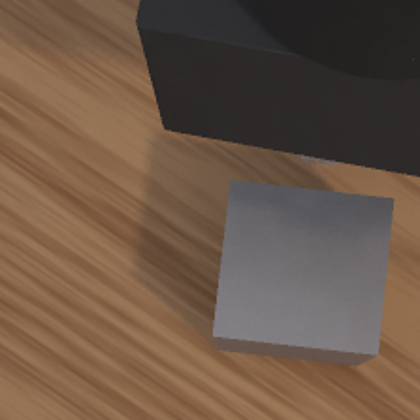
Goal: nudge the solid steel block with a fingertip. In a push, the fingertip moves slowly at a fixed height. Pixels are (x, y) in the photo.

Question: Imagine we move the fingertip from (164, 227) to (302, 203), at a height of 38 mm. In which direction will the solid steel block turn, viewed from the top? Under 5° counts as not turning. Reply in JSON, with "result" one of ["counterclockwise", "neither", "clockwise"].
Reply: {"result": "clockwise"}
